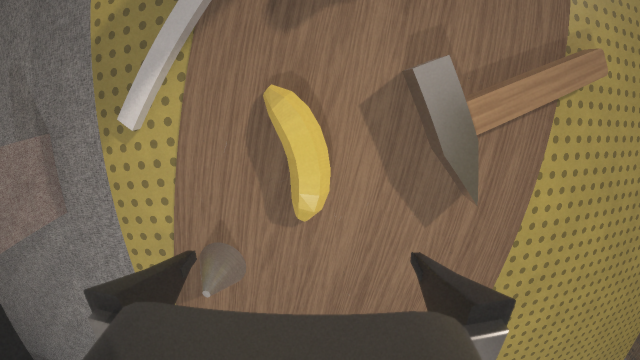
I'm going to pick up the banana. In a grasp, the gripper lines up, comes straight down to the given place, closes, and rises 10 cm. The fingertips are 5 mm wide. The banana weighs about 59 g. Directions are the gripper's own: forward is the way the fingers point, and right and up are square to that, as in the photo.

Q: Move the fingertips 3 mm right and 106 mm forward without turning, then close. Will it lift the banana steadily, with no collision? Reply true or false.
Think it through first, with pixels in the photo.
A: Open fingertips: [251, 185] and [378, 185]
Their height above the table: 34 mm
Way in: clear.
Between the pads: nothing. They close 6 mm short of it.
Answer: false

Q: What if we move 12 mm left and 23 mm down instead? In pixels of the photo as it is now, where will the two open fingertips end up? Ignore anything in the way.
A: [182, 293] and [379, 299]

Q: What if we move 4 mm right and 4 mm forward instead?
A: [207, 250] and [416, 251]
